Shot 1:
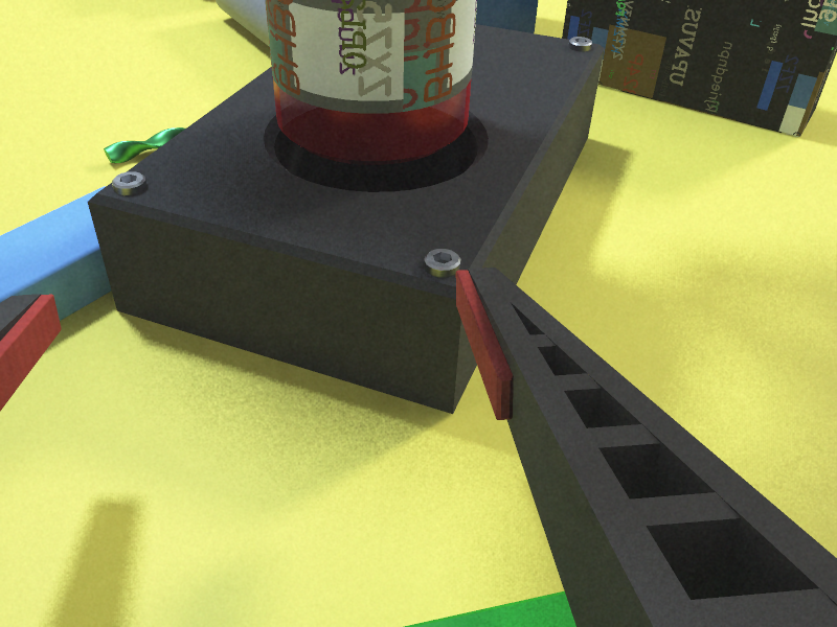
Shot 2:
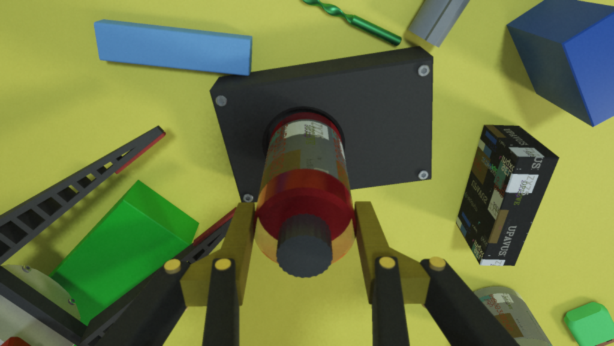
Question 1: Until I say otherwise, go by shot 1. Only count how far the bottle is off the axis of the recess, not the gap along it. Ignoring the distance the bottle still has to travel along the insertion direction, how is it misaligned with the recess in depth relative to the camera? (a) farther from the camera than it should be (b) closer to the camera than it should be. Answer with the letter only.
a
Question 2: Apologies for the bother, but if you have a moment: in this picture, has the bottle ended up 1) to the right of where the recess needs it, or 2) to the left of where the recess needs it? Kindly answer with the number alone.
2
